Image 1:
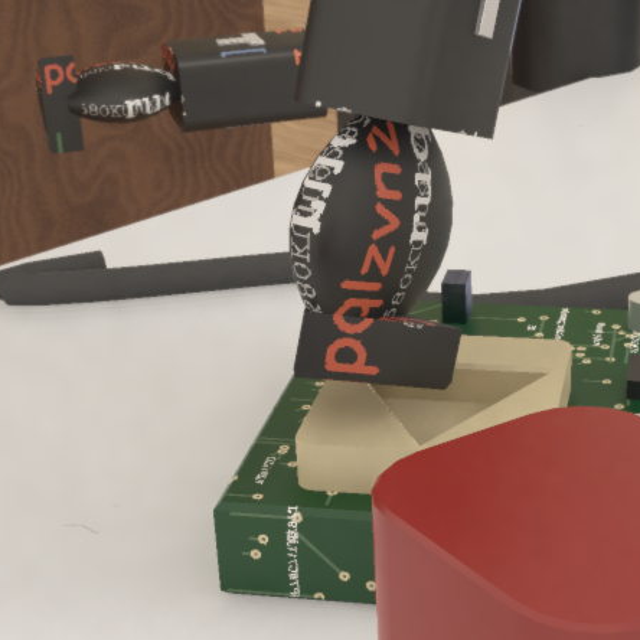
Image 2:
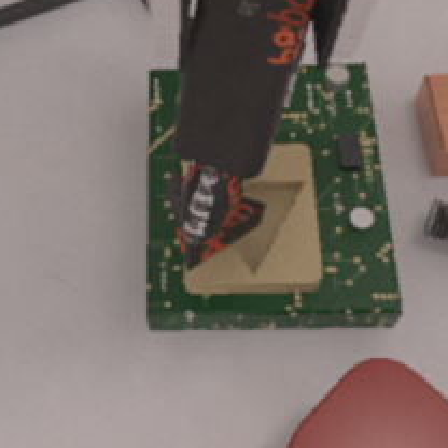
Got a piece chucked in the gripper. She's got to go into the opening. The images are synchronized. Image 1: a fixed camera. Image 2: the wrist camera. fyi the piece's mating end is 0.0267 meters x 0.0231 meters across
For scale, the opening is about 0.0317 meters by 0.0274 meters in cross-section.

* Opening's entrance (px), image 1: (441, 388)
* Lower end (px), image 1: (347, 371)
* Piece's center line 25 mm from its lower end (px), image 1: (379, 203)
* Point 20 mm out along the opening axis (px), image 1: (438, 265)
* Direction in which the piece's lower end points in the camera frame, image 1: [-0.19, 0.96, 0.20]
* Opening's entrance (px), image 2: (249, 211)
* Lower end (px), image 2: (204, 231)
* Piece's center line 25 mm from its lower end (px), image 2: (219, 166)
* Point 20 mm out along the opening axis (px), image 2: (252, 178)
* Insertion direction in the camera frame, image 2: [0.05, 0.49, 0.87]
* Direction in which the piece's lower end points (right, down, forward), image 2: [-0.12, 0.72, 0.69]
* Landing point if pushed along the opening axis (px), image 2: (204, 239)
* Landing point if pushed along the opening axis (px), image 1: (349, 407)
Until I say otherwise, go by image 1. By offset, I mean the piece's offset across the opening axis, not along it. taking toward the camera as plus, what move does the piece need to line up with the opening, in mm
-6 mm
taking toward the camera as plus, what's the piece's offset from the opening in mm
+6 mm
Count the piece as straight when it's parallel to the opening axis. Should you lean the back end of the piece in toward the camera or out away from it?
toward
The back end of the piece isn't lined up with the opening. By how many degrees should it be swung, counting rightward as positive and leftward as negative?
-12.8°
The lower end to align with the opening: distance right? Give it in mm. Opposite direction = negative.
14
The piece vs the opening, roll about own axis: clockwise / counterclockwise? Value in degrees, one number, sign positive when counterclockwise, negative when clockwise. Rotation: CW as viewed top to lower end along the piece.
-19.6
